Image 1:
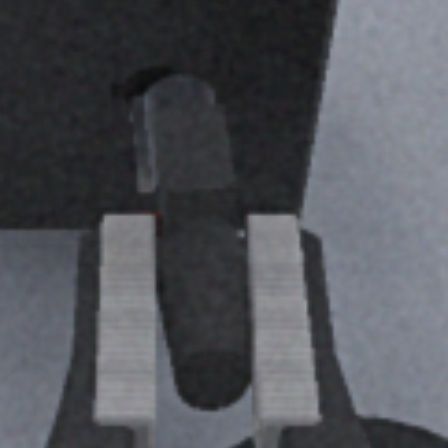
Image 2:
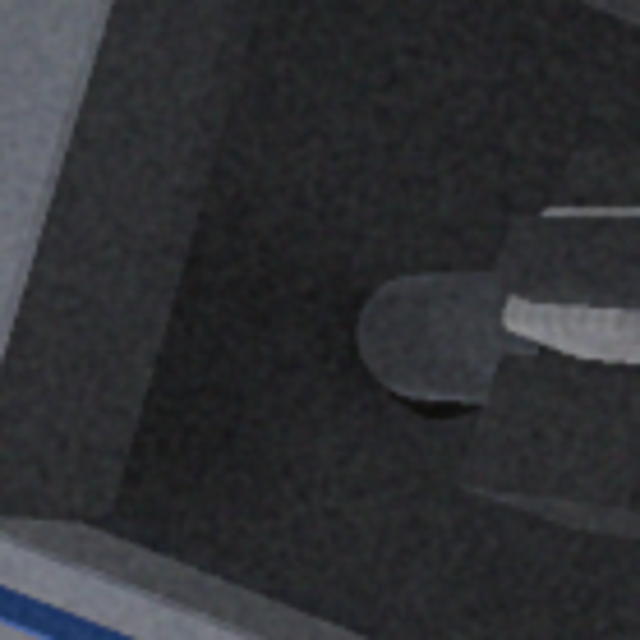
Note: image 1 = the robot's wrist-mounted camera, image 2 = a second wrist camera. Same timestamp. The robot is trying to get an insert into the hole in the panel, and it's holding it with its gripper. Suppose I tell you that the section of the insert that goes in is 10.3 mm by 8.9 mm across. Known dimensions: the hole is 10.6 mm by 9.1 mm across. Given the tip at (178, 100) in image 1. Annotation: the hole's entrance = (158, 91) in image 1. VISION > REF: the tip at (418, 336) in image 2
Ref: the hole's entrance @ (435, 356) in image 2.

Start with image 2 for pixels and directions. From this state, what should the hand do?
Tilt the insert's tail end 4° toward the top of the picture and 7° away from the viewer, pivoting on its tip. Shift the insert 1.5 mm toward the bottom of the picture and 2.0 mm away from the viewer. Then slide it straight in.
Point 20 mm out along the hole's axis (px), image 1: (159, 222)
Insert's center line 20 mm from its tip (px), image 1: (193, 219)
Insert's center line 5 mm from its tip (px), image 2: (471, 337)
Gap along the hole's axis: 1.0 mm
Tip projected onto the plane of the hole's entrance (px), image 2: (406, 337)
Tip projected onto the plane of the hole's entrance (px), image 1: (178, 94)
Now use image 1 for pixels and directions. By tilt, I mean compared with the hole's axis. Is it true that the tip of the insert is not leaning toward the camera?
Yes
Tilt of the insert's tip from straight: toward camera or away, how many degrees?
Away, 6°
